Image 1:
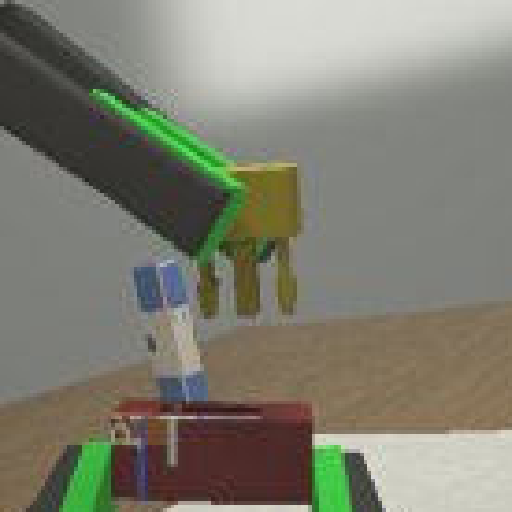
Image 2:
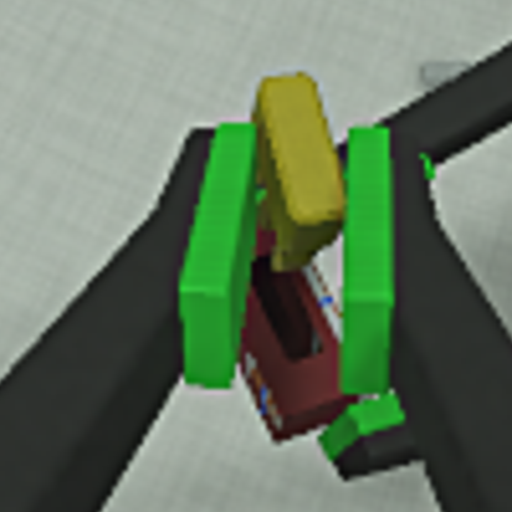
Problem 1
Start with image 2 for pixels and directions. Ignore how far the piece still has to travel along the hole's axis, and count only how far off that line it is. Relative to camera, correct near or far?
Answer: Near
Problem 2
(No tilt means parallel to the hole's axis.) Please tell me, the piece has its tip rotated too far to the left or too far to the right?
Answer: Too far to the left.
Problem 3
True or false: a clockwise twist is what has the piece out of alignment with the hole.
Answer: True
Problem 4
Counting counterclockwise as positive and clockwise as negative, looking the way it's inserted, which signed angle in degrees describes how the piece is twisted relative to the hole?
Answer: -9.2°
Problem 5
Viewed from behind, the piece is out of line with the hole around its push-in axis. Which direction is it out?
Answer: Clockwise
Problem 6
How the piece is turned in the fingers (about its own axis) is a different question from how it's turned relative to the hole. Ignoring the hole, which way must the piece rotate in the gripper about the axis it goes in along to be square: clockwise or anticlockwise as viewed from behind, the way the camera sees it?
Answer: clockwise
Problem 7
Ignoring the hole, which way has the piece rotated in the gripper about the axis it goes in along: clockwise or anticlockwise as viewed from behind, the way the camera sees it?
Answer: anticlockwise
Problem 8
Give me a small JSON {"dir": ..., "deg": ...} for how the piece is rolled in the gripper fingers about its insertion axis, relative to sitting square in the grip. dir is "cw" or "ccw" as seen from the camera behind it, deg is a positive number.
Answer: {"dir": "ccw", "deg": 16.2}
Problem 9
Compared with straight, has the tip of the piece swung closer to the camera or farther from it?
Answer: farther
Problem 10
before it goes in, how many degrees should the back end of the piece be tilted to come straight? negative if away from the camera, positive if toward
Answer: -3.0°
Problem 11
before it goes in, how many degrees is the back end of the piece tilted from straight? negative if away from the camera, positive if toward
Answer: +3.0°
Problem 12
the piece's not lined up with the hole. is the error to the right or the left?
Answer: to the left
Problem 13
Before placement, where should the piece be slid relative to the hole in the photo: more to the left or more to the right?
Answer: It should be slid more to the right.
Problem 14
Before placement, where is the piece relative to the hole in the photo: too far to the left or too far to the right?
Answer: It's too far to the left.
